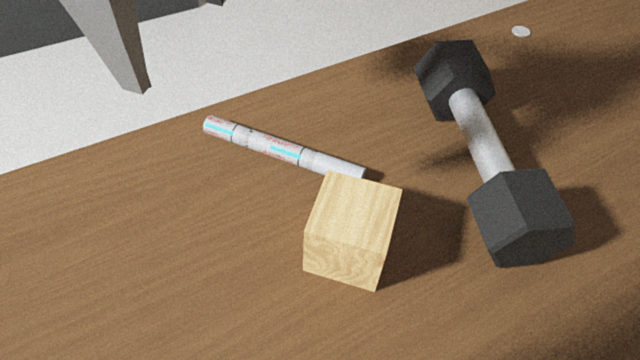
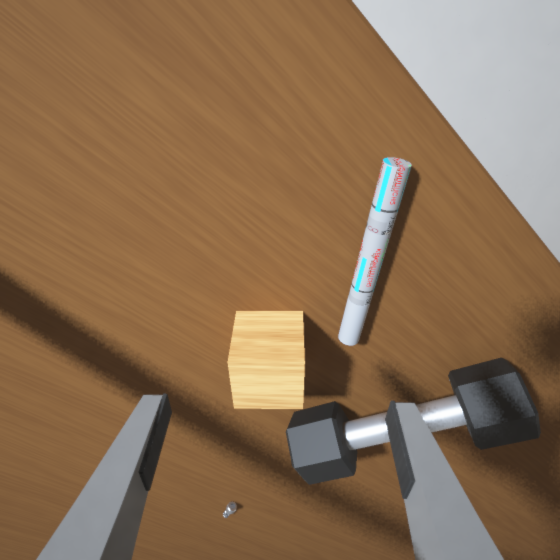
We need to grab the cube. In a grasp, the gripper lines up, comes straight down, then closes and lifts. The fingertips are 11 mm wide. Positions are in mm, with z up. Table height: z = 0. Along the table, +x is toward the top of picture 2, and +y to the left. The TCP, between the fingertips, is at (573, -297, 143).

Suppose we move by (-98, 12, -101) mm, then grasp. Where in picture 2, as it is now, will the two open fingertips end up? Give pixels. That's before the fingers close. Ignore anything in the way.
(212, 364) and (318, 368)

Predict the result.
It's held firmly, and lifts cleanly.
